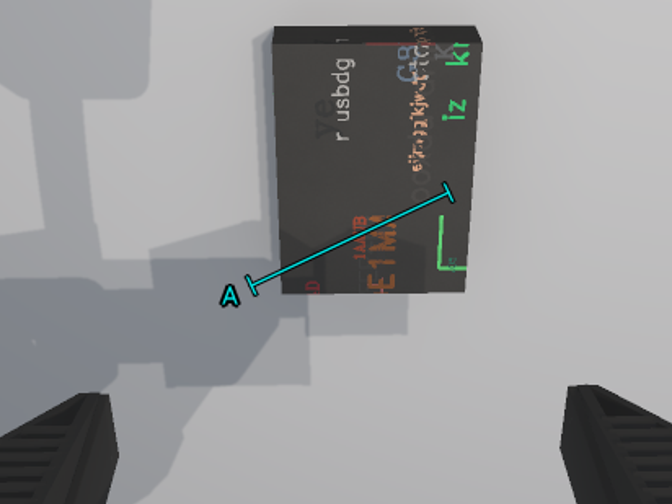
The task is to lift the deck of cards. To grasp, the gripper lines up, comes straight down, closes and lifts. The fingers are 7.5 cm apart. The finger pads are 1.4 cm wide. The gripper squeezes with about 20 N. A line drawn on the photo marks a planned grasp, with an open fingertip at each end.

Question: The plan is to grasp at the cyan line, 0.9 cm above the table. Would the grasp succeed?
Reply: No.
